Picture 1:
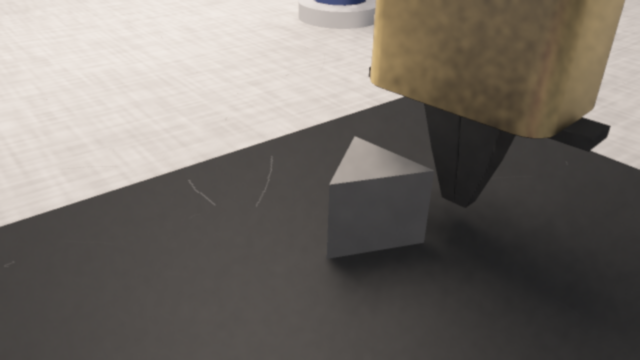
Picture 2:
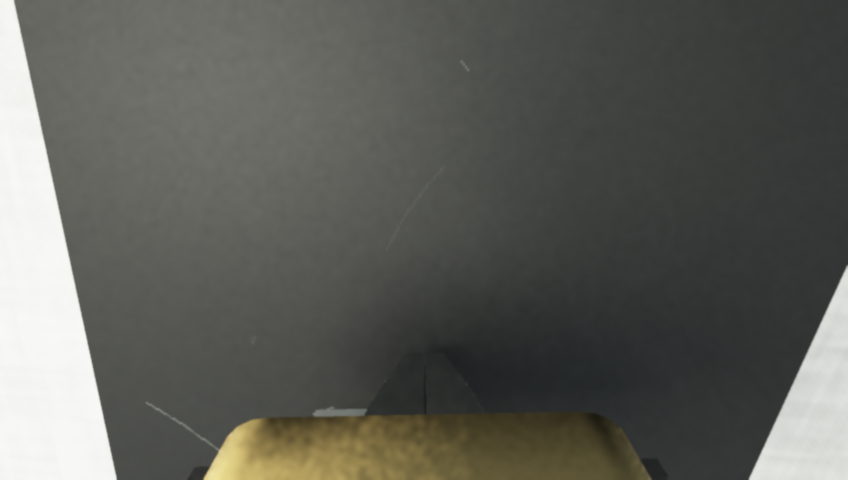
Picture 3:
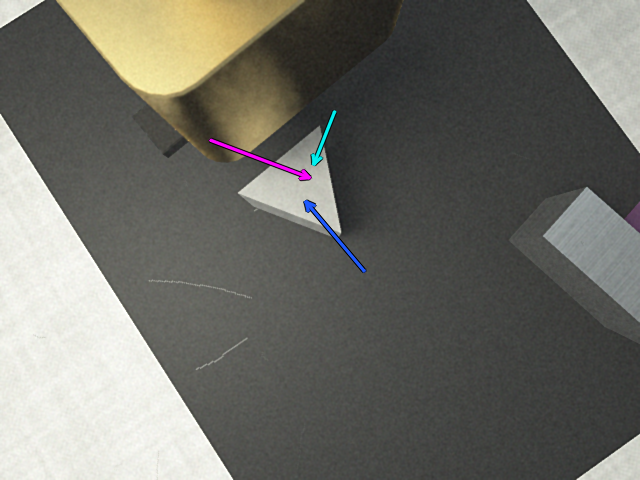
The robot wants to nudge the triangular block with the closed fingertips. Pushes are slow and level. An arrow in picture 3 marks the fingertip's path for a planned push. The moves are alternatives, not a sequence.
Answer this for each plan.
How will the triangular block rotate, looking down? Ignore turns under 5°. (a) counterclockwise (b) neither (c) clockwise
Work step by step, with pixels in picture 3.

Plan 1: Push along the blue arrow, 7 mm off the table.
Center of mass: (301, 192)
Path: (364, 270) to (306, 202)
Looking along the push, its line passes 1 mm left of the center of mass.
That leaves almost no lever to turn it.
Answer: b

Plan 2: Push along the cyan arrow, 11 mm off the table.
Center of mass: (301, 192)
Path: (334, 111) to (314, 163)
The line of the push goes through the center of mass.
That leaves almost no lever to turn it.
Answer: b
